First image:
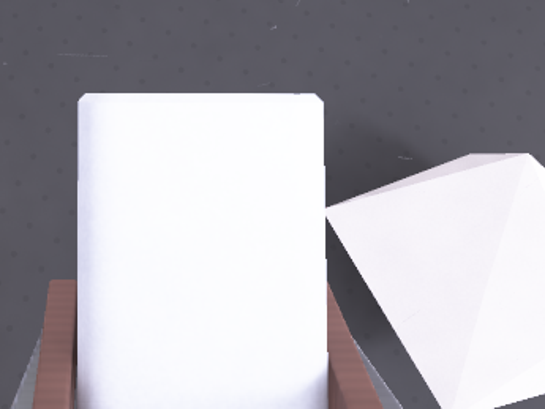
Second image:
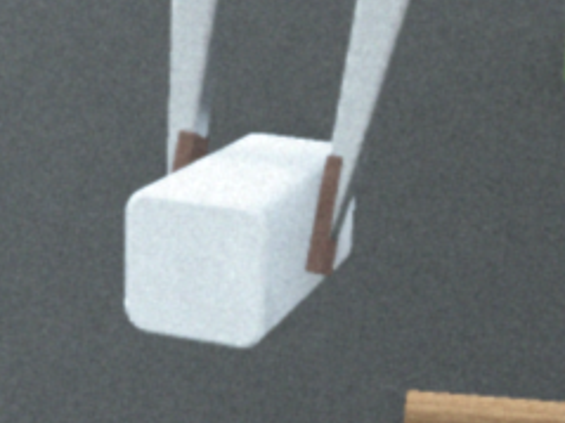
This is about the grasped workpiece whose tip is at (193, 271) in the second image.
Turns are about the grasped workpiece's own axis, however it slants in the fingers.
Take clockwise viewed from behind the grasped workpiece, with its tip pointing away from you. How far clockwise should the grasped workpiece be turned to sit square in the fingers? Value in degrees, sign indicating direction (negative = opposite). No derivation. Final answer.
-2
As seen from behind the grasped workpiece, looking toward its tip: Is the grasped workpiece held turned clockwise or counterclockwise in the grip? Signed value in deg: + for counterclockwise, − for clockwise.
-2
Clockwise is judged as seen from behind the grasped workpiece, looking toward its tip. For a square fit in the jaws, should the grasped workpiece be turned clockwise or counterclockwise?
Counterclockwise
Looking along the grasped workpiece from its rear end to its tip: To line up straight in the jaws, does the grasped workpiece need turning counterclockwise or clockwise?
Counterclockwise
